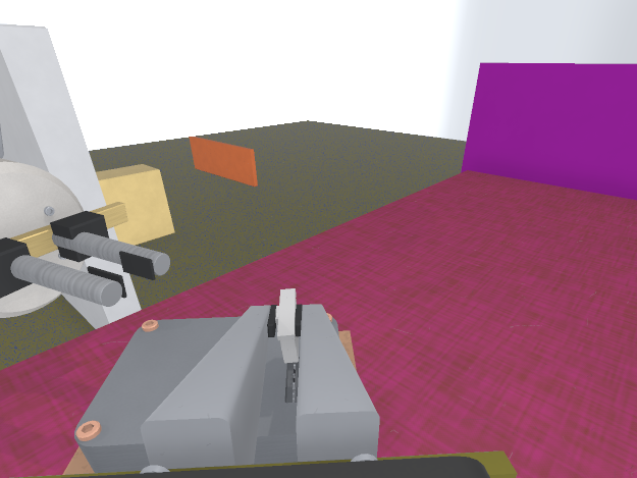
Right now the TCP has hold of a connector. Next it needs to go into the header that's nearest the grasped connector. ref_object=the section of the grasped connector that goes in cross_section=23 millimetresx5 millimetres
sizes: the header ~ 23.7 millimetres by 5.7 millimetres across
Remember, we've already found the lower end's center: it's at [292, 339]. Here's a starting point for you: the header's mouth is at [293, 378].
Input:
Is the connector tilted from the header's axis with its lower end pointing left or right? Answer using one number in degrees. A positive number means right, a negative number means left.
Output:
4
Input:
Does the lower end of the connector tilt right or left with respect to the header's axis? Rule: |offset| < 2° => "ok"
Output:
right
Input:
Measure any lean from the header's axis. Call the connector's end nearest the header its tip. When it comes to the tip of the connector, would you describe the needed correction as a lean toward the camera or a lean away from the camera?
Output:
Toward
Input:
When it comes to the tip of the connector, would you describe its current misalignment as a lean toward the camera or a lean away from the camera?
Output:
Away
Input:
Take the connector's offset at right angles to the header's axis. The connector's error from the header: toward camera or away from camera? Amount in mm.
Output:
Away from camera, 5 mm.
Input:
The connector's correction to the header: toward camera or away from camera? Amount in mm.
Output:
Toward camera, 5 mm.
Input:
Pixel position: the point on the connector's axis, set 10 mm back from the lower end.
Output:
[288, 319]
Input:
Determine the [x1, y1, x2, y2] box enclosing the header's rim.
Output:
[284, 356, 301, 403]
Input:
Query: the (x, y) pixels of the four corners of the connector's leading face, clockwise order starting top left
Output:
[286, 319], [298, 318], [298, 362], [284, 363]
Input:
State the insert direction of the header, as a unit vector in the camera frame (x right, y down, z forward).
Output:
[-0.01, 0.85, 0.53]
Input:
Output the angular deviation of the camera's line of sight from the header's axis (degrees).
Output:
45°
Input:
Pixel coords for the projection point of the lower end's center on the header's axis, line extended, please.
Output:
[291, 348]
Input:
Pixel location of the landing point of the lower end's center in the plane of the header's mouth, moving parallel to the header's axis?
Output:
[294, 368]
